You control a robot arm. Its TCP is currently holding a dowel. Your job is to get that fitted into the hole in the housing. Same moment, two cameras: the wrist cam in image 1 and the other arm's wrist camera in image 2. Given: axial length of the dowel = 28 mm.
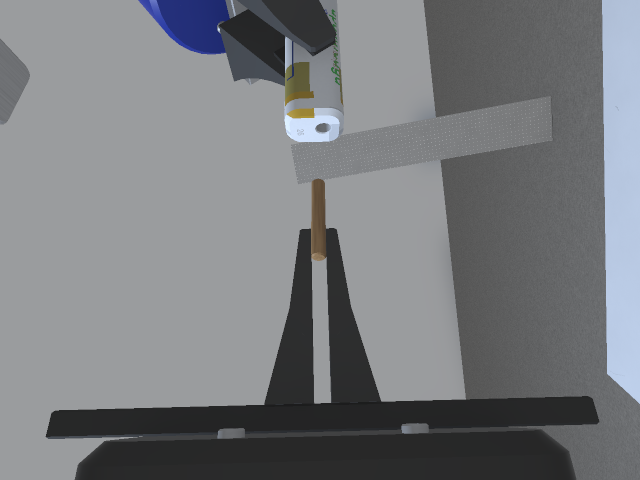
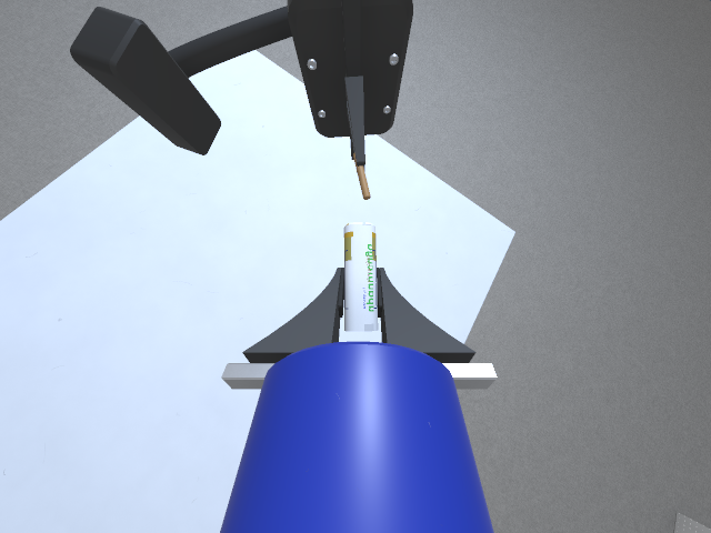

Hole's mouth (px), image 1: [323, 128]
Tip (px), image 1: [318, 182]
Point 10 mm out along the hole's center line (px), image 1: [324, 154]
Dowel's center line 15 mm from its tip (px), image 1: [318, 220]
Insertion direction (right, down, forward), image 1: [-0.03, -0.93, 0.36]
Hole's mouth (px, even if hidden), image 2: [359, 228]
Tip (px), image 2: [367, 198]
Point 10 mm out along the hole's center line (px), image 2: [359, 212]
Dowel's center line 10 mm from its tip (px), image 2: [363, 182]
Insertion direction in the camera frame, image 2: [0.02, 0.99, -0.17]
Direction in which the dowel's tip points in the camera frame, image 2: [0.22, 0.96, -0.15]
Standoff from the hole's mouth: 17.1 mm
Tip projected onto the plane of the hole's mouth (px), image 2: [367, 227]
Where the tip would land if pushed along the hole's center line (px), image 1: [316, 137]
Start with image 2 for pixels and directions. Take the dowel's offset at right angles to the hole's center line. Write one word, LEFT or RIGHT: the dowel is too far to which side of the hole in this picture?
RIGHT
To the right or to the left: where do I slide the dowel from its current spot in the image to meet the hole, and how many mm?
To the left, 4.7 mm
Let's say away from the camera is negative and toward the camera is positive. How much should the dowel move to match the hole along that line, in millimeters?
-2.2 mm
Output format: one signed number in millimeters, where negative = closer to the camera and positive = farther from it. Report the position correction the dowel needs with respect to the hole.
2.2
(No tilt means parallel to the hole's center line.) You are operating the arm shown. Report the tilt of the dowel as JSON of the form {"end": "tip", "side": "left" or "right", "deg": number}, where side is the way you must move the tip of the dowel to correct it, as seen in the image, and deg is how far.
{"end": "tip", "side": "left", "deg": 12}
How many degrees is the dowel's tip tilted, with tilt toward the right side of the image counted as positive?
12°
